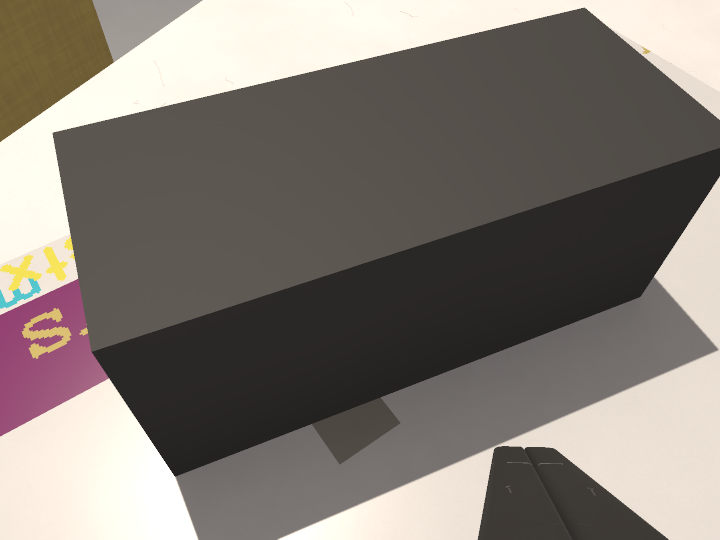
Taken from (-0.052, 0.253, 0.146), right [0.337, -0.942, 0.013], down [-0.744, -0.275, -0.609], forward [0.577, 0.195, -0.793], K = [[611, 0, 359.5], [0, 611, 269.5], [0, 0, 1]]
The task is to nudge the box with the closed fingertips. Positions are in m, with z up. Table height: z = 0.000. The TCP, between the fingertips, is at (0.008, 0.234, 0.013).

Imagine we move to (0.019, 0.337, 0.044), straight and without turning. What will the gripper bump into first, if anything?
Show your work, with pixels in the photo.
Path of the gripper's tip: (522, 456) to (110, 209)
Height above the table: 0.013 m to 0.044 m
After 0.039 m, a finger hits the box at (350, 357).
Answer: The box

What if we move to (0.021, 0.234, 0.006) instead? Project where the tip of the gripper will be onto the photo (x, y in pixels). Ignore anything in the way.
(525, 418)
